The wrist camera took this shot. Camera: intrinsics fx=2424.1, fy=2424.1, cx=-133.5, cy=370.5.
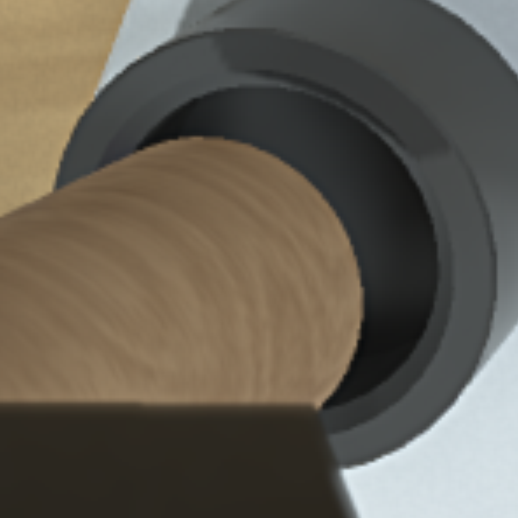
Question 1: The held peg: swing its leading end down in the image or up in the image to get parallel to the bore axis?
Up
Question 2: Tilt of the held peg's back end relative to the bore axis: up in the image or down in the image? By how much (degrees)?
Up, 6°
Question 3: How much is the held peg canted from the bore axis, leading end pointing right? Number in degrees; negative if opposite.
0
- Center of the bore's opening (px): (262, 259)
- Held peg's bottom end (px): (208, 292)
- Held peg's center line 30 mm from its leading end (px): (70, 381)
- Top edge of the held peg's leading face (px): (224, 139)
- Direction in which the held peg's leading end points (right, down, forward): [0.48, -0.26, 0.84]
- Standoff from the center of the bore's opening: 11.1 mm
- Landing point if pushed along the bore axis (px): (253, 253)
